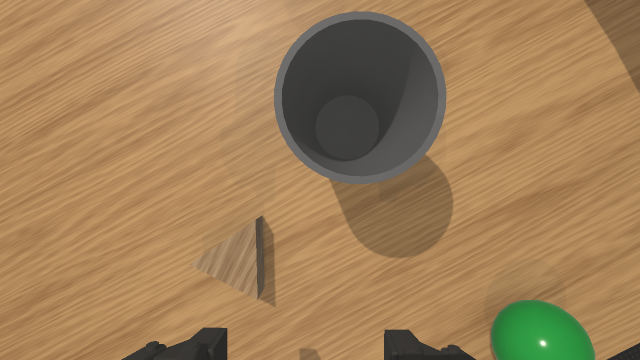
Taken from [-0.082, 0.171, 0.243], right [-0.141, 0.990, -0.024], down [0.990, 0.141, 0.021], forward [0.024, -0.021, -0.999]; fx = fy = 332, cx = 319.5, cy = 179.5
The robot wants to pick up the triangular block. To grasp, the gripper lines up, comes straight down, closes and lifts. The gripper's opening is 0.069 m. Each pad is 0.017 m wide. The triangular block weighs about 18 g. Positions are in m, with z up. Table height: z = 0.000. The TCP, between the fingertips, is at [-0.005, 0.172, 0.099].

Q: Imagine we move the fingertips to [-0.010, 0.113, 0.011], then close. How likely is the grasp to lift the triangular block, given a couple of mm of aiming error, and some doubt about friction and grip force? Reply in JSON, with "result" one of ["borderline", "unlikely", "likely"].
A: {"result": "likely"}

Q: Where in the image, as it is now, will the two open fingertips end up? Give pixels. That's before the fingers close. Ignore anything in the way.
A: [183, 262] and [280, 262]

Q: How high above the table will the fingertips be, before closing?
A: 0.011 m
